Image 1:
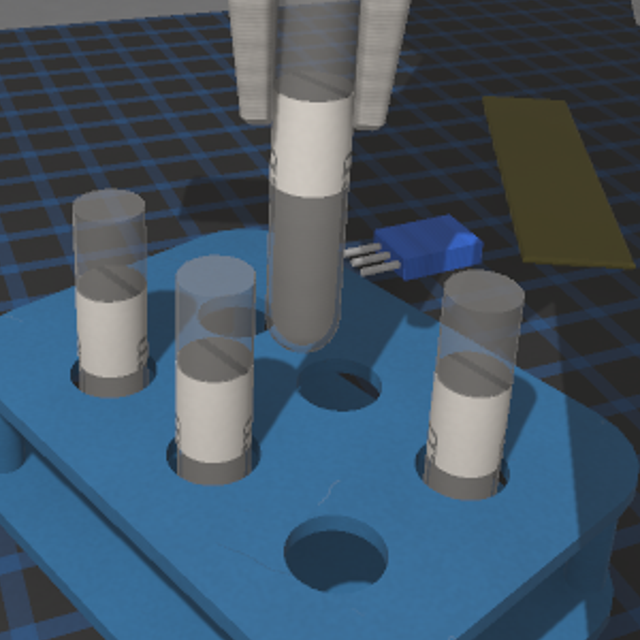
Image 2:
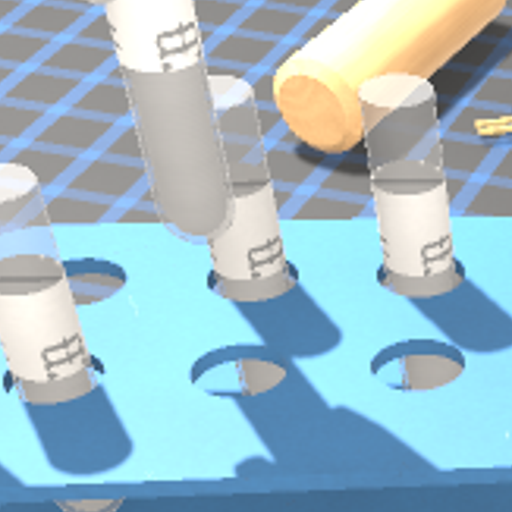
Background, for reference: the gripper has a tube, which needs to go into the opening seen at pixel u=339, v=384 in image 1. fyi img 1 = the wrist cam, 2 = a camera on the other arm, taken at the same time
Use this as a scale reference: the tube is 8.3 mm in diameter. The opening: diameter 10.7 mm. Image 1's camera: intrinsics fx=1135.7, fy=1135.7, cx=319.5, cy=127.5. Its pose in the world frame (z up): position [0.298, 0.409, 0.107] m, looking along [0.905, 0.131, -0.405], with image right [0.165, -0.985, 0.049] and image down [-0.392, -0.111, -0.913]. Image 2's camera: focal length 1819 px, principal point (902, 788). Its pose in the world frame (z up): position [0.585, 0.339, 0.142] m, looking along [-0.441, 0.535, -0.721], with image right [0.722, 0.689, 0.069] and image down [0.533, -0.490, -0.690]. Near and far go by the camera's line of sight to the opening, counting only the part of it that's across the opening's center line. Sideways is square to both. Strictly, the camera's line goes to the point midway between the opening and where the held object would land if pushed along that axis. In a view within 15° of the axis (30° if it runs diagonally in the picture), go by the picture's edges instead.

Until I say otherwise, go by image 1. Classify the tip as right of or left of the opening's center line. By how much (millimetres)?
left, 4.8 mm
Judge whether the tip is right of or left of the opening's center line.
left
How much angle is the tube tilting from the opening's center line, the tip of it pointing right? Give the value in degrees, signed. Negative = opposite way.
0
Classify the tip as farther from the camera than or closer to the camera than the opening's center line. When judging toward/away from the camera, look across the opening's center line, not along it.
closer
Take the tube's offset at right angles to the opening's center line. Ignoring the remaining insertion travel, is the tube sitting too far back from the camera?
No.
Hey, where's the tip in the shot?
(301, 345)
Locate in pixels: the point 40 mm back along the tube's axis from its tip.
(318, 7)
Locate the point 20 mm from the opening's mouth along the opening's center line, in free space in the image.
(348, 243)
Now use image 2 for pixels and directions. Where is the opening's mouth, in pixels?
(238, 370)
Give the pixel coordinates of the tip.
(202, 237)
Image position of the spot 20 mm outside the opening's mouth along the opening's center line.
(202, 208)
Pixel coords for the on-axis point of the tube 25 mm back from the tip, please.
(152, 16)
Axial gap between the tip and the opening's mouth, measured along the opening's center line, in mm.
11.2 mm
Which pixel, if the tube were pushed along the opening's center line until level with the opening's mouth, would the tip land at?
(223, 325)
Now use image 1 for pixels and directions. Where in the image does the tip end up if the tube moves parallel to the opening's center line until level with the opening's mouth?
(297, 425)
